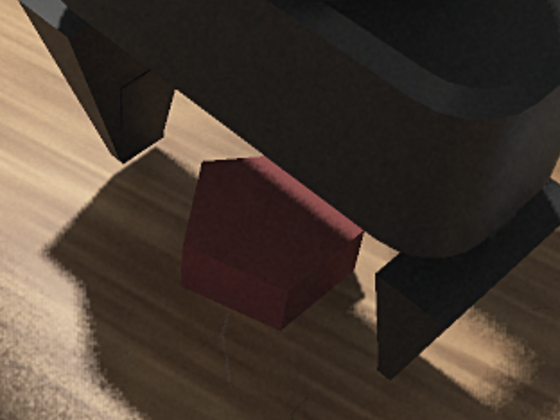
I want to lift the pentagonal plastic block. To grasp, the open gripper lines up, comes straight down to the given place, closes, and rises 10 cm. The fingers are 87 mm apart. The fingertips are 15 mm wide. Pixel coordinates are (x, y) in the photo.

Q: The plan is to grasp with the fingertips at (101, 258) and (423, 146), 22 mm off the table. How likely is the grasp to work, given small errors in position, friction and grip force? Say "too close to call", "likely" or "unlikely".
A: unlikely
